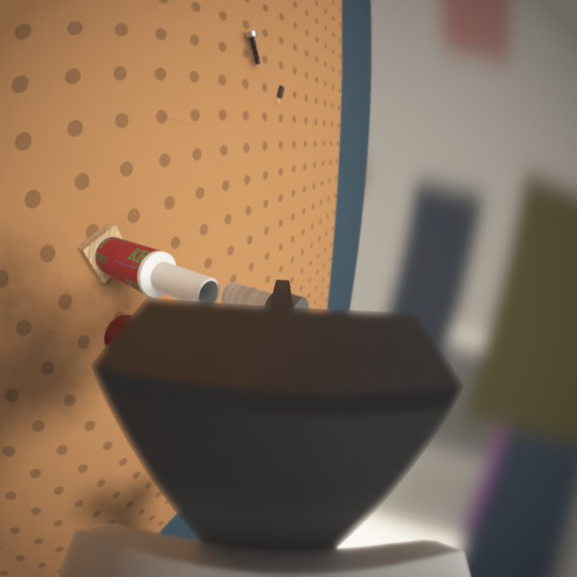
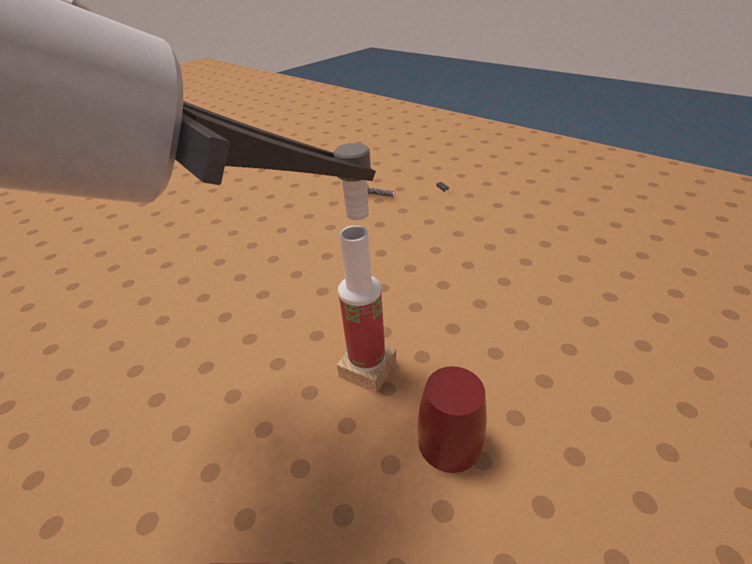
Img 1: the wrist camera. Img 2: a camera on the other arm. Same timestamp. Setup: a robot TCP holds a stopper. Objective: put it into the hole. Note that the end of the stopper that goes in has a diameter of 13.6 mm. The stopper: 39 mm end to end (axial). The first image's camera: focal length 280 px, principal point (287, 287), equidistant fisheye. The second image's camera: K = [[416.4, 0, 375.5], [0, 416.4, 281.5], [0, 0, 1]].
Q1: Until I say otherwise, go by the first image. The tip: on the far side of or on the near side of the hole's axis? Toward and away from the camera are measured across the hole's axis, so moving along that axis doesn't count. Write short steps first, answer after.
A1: The first image: tip at (229, 294), hole at (208, 294)
The second image: tip at (357, 214), hole at (353, 233)
Let g be the gap along the axis, d the offset away from the first image's camera, and s the offset downward in the first image
s ≈ -3.4 mm
In the first image it looks 9.9 mm out along the axis: 0.77 g + 0.64 d + 0.01 s = 9.9
In the second image it looks 3.4 mm across the axis (right is positive): 1.0 d - 0.02 s = 3.4
Solving: g = 10.1 mm, d = 3.3 mm
So: far side
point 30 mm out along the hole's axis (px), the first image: (257, 312)
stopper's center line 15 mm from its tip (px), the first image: (254, 303)
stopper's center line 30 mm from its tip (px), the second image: (353, 165)
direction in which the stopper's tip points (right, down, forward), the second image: [0.06, 0.77, 0.63]
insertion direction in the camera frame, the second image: [0.06, 0.77, 0.63]
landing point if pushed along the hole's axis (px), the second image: (359, 229)
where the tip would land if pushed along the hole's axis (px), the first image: (214, 289)

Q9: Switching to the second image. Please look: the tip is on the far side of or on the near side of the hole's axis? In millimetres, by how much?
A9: far side, 3.4 mm
